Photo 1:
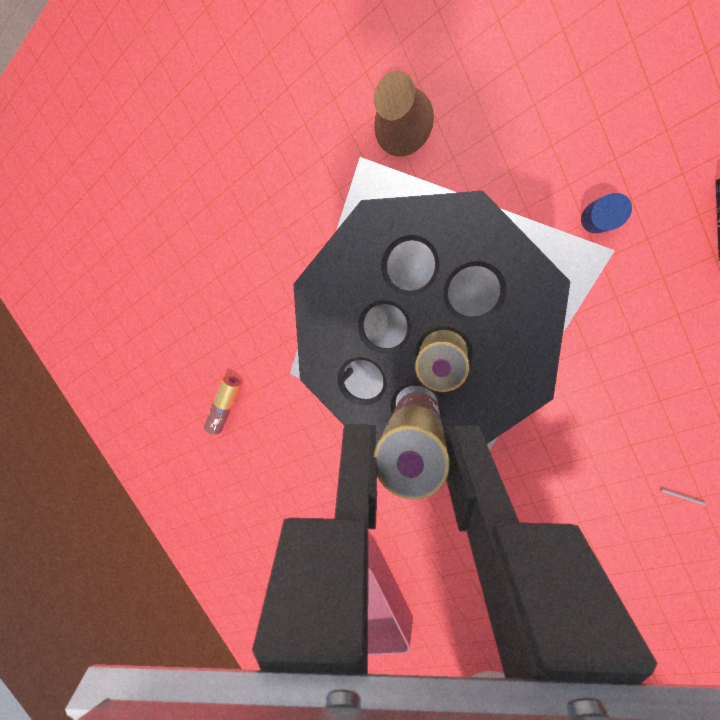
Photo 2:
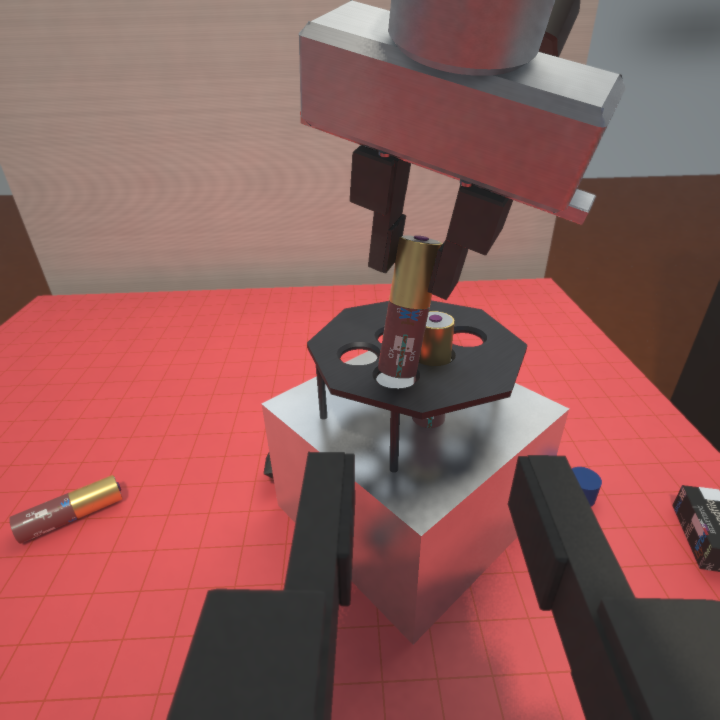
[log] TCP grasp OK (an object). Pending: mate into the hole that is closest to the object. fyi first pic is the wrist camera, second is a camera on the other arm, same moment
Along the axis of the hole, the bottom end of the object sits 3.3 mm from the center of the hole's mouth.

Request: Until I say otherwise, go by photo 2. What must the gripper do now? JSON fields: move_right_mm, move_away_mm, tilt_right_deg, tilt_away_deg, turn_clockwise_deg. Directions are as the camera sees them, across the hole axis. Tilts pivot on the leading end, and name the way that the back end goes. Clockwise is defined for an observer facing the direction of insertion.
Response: {"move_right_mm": -0.4, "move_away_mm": 1.4, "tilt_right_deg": -8, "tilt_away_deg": -10, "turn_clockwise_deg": 0}
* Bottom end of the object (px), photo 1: [417, 412]
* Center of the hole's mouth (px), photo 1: [416, 408]
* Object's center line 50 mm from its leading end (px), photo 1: [413, 442]
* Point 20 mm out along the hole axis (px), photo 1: [411, 425]
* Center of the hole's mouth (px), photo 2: [396, 374]
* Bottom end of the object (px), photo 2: [397, 370]
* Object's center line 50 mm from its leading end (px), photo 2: [413, 279]
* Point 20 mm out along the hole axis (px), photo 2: [397, 342]
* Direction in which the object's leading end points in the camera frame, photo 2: [-0.14, 0.92, 0.38]
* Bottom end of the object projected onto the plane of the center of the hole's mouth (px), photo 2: [396, 375]
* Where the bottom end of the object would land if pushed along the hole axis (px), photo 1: [418, 410]
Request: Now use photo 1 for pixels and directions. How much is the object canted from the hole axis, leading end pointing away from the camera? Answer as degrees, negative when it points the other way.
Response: +13.2
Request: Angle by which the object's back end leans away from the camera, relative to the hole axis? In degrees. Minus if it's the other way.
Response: -13.2
